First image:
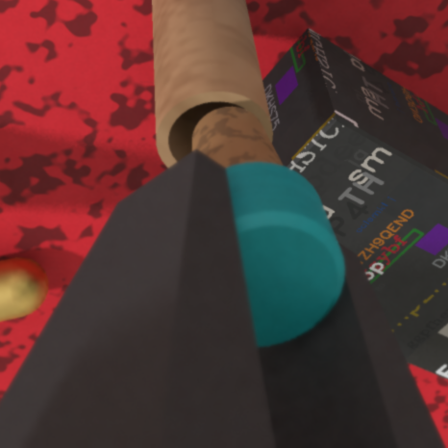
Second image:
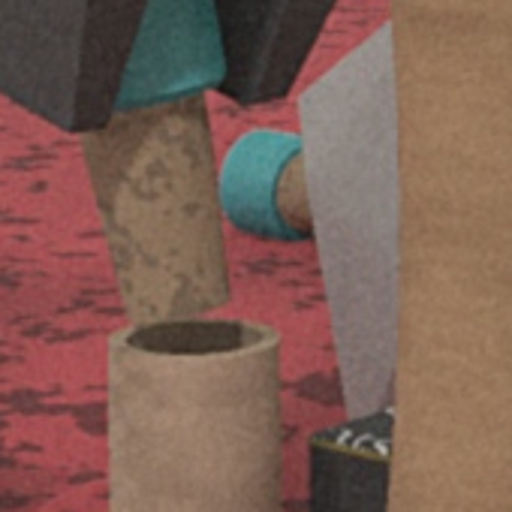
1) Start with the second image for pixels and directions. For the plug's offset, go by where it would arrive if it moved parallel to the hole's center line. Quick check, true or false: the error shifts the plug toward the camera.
False

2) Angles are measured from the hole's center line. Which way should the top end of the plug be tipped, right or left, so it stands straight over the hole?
It should be tipped right.

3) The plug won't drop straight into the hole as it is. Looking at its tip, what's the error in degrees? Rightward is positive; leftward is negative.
+10°

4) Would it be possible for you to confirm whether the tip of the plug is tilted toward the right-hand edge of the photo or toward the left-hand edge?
It is tilted toward the right-hand edge.

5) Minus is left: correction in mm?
1 mm

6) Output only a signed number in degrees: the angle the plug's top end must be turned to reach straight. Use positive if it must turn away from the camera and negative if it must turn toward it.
-3

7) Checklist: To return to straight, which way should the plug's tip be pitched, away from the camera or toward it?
The tip should be pitched 3° away from the camera.

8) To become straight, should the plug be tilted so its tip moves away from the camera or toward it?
It should be tilted so its tip moves away from the camera.
